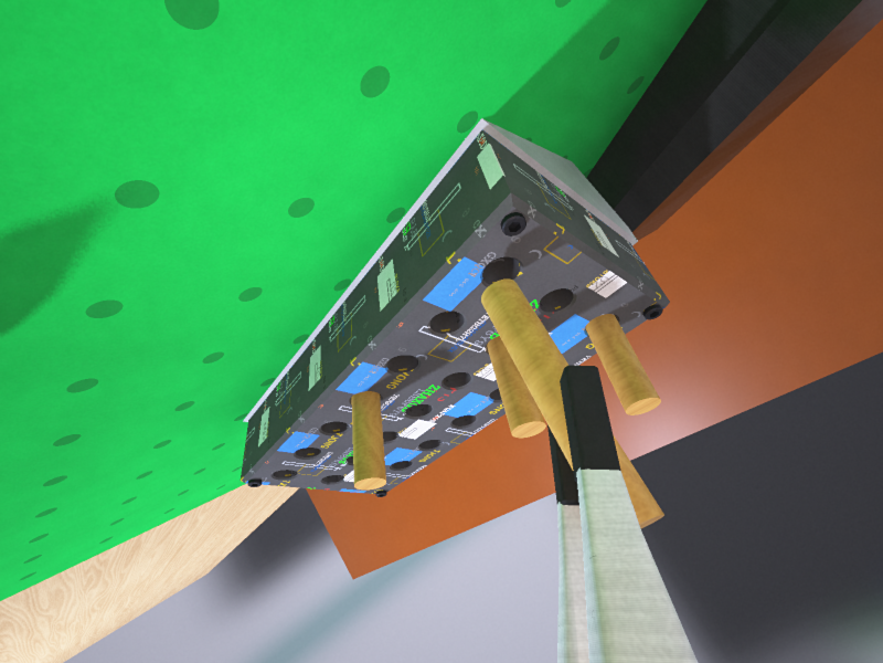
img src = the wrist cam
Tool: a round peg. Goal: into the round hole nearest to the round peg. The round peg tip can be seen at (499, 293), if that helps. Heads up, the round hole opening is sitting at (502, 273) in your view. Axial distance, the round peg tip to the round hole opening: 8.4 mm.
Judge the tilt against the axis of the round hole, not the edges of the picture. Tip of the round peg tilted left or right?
Left

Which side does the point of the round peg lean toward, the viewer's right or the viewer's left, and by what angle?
The viewer's left, 9°

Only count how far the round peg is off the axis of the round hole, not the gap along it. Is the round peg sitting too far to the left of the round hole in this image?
Yes

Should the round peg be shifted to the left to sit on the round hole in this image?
No

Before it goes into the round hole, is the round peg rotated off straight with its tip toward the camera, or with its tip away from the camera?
It's rotated with its tip toward the camera.

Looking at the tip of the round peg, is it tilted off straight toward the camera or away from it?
Toward

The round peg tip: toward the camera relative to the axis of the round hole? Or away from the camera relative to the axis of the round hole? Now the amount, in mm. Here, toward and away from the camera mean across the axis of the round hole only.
1.7 mm toward

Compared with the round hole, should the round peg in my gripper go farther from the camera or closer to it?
It should go farther from the camera.
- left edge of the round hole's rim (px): (483, 280)
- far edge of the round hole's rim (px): (506, 285)
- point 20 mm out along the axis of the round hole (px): (520, 326)
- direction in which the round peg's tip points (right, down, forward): [-0.33, -0.73, 0.59]
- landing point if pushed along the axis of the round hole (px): (492, 272)
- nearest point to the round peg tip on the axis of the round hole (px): (509, 294)
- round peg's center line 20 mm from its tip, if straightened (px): (518, 351)
